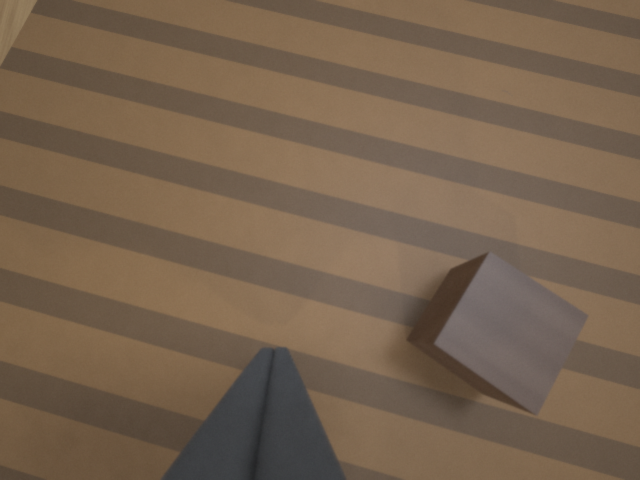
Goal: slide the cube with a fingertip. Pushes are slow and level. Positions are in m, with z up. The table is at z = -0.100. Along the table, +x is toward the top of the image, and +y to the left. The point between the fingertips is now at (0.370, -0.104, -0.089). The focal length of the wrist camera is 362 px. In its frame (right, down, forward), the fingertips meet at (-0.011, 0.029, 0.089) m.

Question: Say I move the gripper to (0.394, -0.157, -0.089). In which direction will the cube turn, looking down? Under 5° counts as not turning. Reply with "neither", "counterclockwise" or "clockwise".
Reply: clockwise
